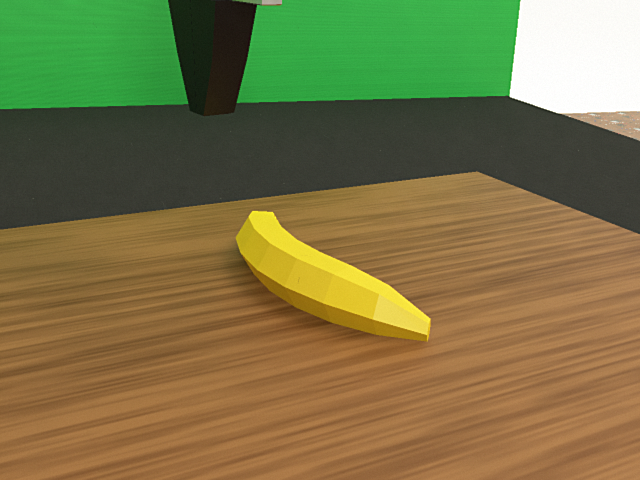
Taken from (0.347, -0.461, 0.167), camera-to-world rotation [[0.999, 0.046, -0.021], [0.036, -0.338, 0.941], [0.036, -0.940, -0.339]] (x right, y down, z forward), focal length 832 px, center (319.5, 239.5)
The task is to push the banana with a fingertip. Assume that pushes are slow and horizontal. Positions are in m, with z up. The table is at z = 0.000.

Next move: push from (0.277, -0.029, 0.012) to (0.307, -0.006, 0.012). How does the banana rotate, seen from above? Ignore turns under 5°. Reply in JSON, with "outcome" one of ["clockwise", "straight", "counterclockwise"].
{"outcome": "clockwise"}
